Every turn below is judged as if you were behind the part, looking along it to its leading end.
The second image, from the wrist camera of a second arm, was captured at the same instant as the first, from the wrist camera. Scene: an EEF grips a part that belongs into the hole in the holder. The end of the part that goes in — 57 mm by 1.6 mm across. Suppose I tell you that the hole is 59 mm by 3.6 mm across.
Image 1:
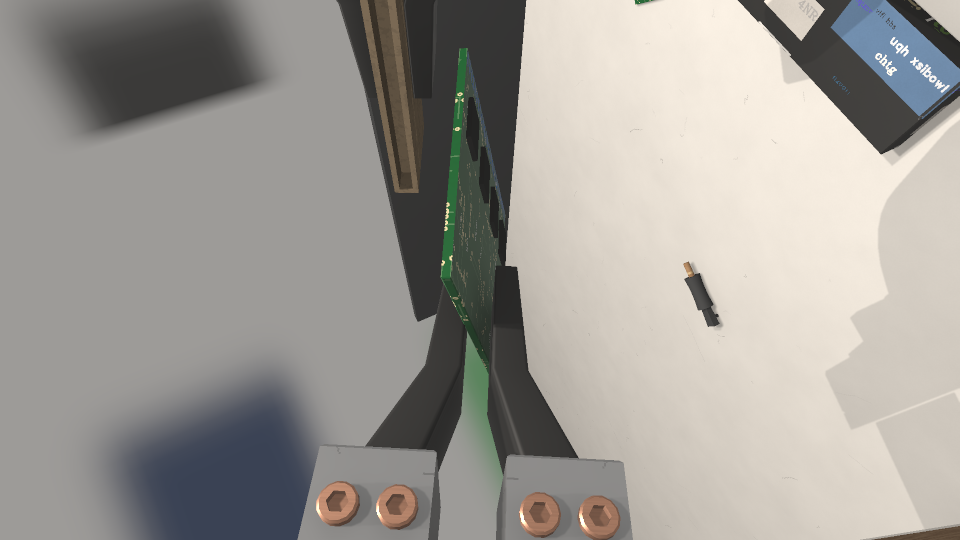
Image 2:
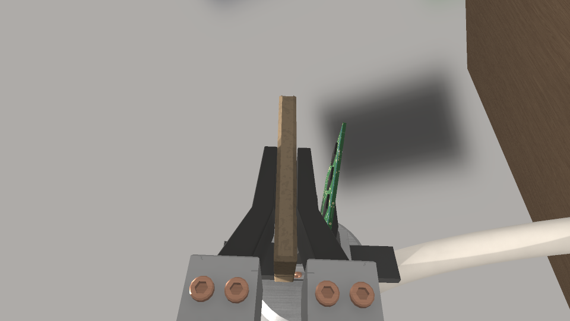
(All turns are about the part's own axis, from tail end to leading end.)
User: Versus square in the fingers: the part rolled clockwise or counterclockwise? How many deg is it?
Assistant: Counterclockwise, 11°
